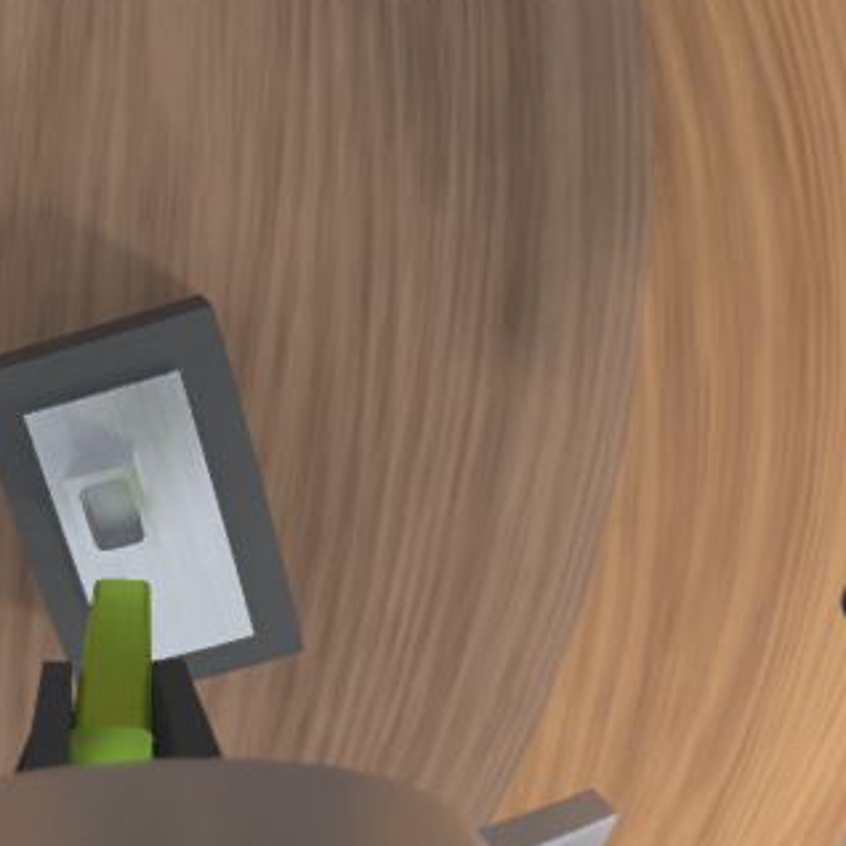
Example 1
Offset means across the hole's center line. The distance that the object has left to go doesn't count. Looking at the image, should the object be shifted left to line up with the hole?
Yes
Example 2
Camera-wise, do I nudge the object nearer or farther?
nearer
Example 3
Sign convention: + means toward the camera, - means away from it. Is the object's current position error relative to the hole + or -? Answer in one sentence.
The error is -.
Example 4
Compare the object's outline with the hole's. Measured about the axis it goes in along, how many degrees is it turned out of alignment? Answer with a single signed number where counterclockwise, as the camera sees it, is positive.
-17 degrees
